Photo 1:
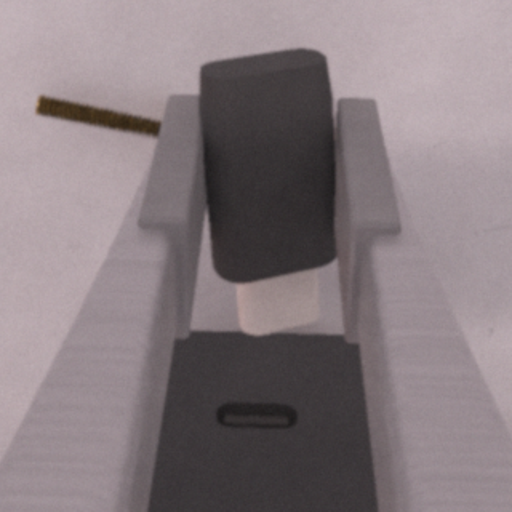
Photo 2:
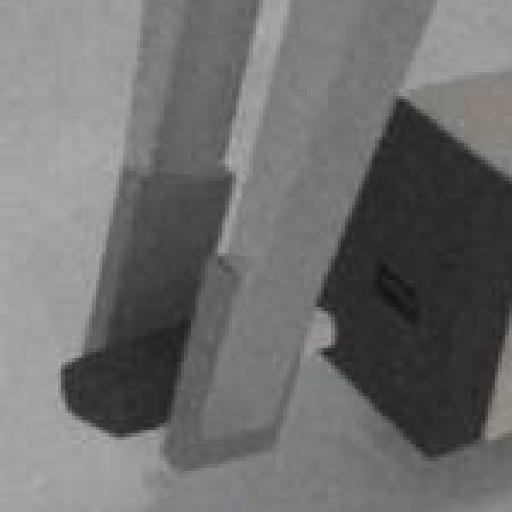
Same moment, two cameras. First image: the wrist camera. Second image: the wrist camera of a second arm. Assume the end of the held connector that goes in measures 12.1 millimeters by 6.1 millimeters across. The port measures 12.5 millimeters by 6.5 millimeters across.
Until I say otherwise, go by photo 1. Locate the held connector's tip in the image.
(279, 320)

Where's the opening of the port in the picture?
(256, 415)

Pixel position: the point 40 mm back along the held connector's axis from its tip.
(263, 67)

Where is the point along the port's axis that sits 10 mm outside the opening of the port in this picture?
(257, 358)

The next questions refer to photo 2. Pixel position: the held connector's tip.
(310, 322)

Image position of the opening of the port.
(397, 294)

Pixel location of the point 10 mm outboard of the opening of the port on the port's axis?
(348, 310)

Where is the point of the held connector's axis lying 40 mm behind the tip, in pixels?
(97, 398)

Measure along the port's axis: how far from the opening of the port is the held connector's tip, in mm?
14.8 mm

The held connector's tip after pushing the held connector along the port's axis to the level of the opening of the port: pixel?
(383, 299)

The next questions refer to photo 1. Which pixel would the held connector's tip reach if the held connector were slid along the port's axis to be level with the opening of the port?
(277, 404)

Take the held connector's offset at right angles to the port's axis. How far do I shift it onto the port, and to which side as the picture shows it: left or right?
3.1 mm to the left

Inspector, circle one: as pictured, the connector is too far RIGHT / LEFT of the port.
Right

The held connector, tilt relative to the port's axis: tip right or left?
Right

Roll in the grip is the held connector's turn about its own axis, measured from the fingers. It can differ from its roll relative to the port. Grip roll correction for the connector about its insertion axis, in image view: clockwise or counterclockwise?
clockwise

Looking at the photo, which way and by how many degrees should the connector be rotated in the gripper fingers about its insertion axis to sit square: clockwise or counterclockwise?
clockwise, 19°

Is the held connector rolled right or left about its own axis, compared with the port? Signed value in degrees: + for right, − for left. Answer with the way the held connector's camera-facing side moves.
19

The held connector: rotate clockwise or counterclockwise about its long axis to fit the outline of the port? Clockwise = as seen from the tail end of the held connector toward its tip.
Clockwise

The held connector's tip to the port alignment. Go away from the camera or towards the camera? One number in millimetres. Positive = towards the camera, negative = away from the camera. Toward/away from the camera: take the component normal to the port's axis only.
3.1

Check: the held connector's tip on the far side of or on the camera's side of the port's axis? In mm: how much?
Far side, 3.1 mm

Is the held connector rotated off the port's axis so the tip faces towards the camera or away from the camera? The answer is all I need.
Away

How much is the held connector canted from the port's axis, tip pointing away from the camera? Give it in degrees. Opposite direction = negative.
2
